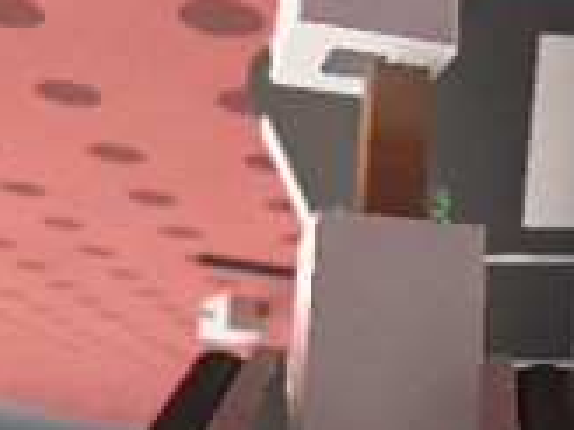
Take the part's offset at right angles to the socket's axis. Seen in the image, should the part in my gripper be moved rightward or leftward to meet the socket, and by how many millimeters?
Leftward, 3 mm
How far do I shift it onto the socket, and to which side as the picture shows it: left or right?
3 mm to the left
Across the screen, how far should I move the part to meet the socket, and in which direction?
3 mm to the left
